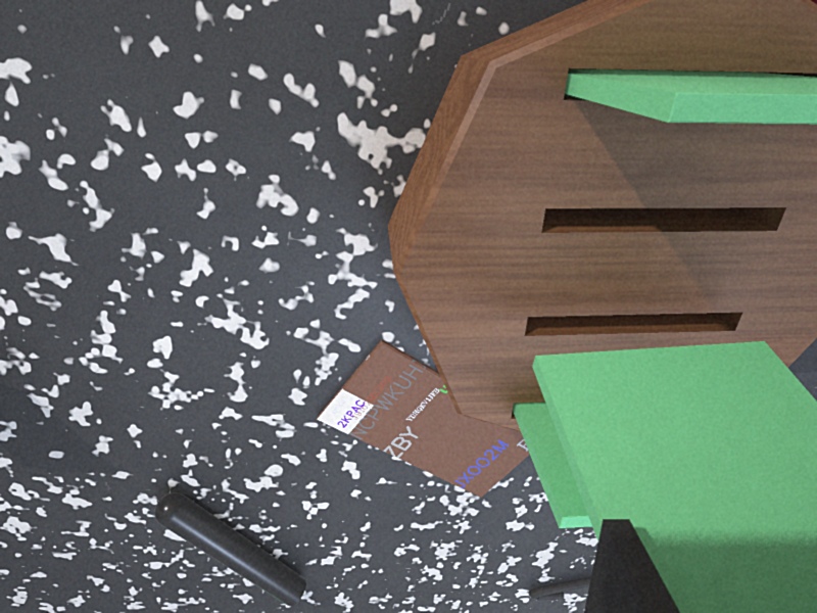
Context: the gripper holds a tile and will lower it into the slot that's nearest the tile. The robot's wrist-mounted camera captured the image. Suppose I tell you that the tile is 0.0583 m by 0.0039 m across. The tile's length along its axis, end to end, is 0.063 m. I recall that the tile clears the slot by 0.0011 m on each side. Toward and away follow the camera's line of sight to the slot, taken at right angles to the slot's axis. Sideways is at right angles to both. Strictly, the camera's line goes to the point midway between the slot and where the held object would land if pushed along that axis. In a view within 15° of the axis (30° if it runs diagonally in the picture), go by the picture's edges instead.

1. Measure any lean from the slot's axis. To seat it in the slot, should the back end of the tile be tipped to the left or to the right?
right

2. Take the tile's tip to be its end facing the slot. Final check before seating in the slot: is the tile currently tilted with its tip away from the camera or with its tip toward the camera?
It is tilted with its tip 11.3° toward the camera.

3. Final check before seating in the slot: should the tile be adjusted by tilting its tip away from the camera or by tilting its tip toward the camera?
It should be adjusted by tilting its tip 11.3° away from the camera.

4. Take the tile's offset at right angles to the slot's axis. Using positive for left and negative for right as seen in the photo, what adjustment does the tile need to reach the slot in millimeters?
-2.1 mm

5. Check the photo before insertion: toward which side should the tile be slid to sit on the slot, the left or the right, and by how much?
The right, 2.1 mm

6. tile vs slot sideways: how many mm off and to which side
2.1 mm, left

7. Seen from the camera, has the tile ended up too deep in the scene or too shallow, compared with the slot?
Too shallow

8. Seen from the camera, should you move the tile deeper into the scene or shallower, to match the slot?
Deeper

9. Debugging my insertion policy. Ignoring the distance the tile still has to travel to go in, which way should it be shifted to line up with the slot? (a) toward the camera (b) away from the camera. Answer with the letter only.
b
